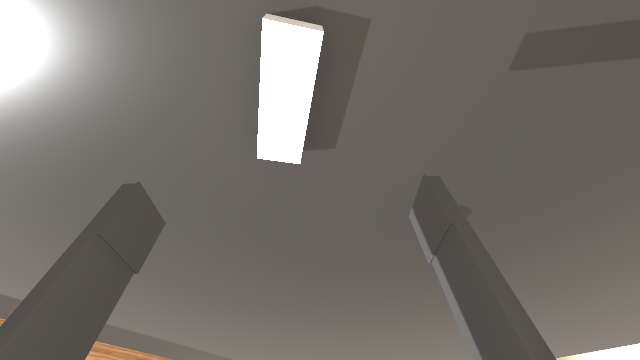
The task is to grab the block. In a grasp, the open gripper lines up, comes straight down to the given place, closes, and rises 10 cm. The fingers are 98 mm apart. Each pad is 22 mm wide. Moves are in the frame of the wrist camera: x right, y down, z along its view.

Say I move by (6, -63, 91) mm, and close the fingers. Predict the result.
It's held firmly, and lifts cleanly.

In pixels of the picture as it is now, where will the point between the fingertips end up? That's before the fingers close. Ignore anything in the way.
(310, 105)

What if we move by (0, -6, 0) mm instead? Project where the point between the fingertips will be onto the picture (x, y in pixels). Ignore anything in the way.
(286, 184)

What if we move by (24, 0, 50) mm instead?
(339, 193)

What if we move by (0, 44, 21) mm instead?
(292, 292)

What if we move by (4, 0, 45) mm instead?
(305, 193)
